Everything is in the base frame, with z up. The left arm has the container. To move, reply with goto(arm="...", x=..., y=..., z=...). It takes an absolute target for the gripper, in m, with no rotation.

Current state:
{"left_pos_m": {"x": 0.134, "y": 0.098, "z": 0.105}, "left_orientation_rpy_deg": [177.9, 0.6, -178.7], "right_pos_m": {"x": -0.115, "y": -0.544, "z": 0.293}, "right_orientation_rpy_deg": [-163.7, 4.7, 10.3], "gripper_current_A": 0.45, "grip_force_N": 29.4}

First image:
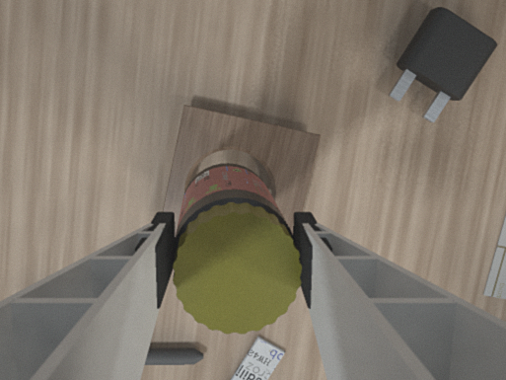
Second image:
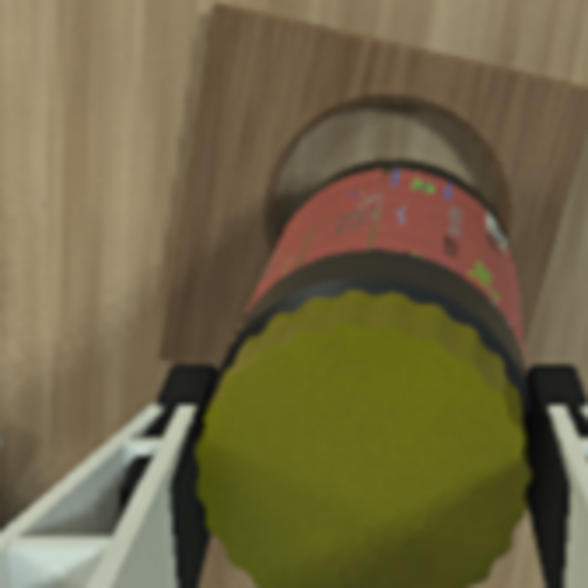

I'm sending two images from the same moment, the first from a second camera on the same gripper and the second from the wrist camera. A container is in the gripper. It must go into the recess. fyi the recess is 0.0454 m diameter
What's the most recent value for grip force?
29.4 N

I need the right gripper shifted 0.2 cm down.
goto(arm="right", x=-0.115, y=-0.544, z=0.291)
